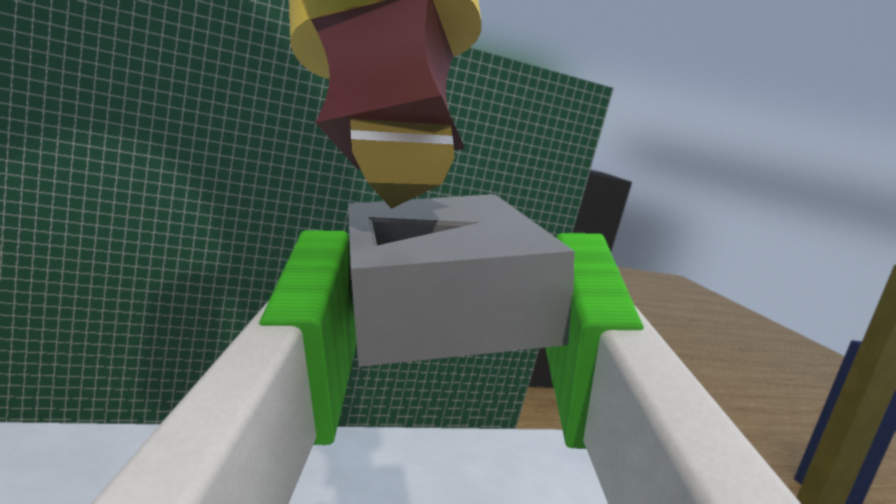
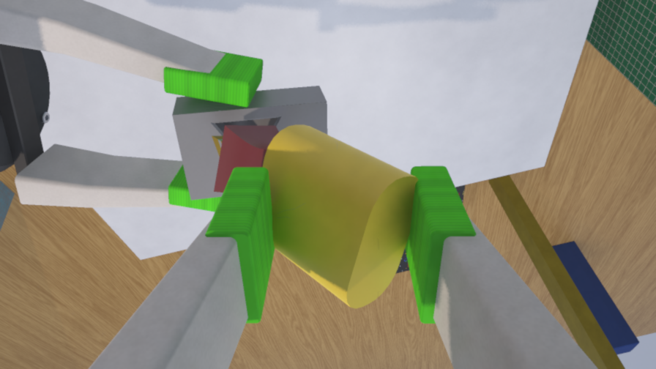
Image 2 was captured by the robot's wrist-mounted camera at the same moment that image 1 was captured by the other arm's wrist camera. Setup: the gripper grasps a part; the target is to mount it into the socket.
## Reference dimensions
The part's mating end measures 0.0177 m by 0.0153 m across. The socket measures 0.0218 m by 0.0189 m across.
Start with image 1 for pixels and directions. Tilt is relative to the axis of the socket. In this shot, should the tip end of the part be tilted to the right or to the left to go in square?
It should be tilted to the left.

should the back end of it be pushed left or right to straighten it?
right

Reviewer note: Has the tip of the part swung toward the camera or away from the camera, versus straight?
The tip has swung 33° toward the camera.

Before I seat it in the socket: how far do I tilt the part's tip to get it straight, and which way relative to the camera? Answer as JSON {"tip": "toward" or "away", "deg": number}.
{"tip": "away", "deg": 33}

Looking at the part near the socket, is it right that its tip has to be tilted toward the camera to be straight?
No

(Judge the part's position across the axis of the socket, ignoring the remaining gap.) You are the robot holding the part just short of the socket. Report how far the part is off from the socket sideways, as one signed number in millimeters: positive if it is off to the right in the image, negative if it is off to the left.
-1.0 mm

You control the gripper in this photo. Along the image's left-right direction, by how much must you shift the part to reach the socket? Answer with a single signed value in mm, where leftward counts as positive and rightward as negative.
-1.0 mm

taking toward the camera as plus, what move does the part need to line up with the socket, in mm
-7.7 mm
